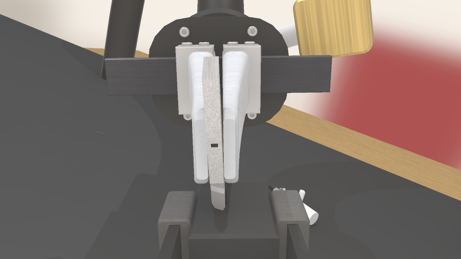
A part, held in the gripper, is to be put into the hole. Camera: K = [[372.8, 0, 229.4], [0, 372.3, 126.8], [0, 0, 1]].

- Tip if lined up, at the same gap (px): [219, 192]
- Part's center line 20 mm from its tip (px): [214, 133]
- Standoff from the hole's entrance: 1.1 mm
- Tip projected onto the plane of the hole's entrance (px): [218, 204]
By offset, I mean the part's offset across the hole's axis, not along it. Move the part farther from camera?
Yes
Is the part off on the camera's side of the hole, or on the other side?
the camera's side
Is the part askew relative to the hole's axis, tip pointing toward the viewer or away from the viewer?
Away
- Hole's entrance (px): [219, 196]
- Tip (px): [218, 200]
